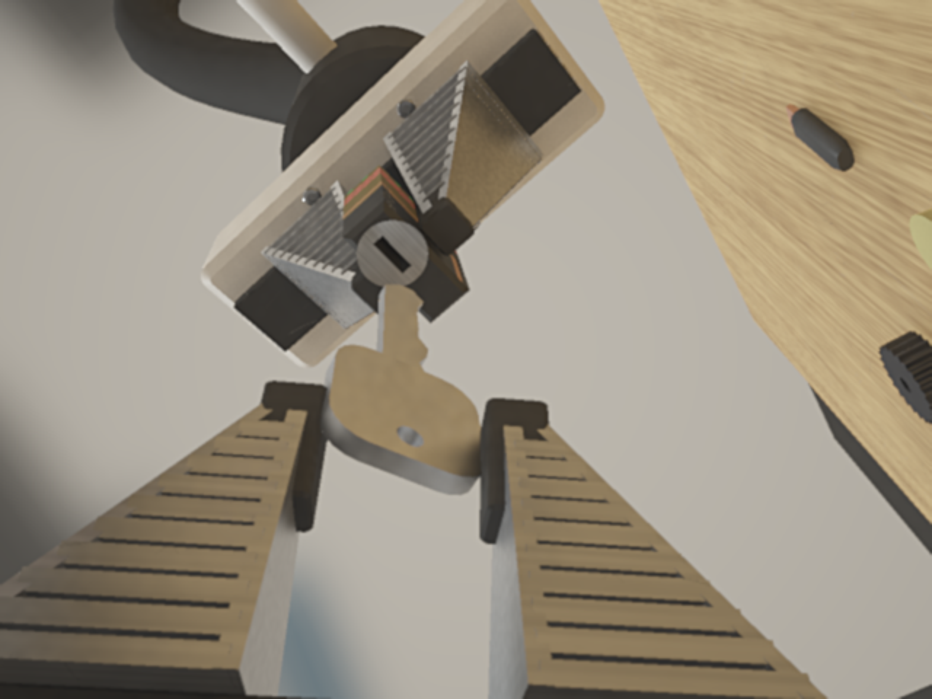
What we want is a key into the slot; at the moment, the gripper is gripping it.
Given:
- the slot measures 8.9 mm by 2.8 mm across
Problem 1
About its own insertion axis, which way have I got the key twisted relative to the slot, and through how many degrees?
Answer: Counterclockwise, through 20.7 degrees.
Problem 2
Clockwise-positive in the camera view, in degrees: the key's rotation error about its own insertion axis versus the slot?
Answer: -20.7°
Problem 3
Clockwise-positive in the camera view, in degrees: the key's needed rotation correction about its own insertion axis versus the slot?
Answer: 20.7°
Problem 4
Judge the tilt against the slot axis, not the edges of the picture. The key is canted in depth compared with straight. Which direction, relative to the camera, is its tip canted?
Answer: Toward the camera
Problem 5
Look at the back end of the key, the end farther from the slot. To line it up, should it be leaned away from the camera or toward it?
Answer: Toward it
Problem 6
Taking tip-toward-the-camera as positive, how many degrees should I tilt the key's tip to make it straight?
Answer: -2.0 degrees
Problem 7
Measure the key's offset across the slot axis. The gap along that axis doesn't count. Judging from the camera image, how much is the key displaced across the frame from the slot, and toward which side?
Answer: 1.0 mm toward the right
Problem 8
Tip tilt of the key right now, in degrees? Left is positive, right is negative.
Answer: -3.4°
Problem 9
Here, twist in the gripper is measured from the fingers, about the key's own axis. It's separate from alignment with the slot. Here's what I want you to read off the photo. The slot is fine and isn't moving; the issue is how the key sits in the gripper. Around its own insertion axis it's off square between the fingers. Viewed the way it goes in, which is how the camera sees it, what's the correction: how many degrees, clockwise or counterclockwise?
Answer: 23.1 degrees counterclockwise
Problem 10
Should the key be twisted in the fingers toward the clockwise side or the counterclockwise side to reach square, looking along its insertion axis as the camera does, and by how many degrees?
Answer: the counterclockwise side, 23.1 degrees
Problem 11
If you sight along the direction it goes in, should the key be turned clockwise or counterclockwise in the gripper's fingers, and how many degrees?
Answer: Counterclockwise, 23.1 degrees
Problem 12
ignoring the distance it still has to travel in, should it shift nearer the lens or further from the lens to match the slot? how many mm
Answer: nearer the lens, 1.2 mm
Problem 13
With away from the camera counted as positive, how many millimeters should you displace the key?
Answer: -1.2 mm
